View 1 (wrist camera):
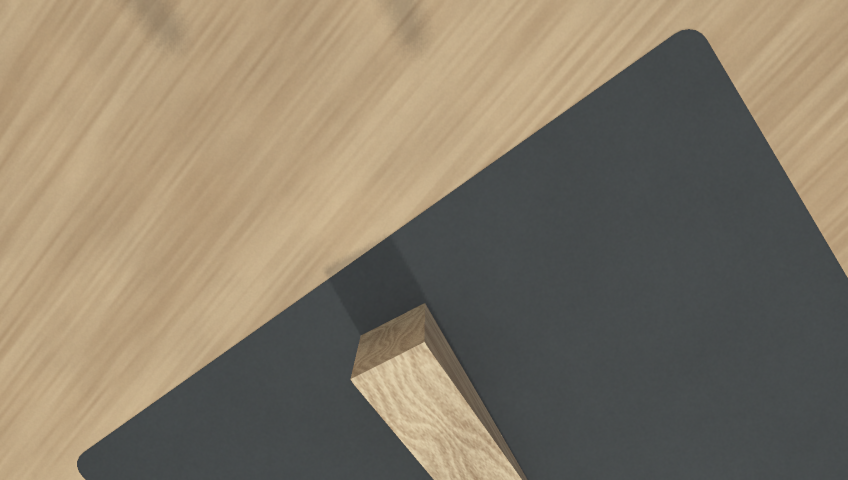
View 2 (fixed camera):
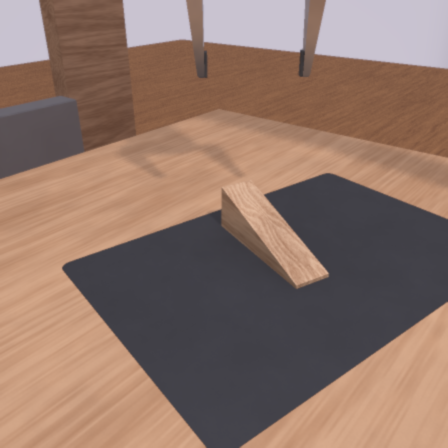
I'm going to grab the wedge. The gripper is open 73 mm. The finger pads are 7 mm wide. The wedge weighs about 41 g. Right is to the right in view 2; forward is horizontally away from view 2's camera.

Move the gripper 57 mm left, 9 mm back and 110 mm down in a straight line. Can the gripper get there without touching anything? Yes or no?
No
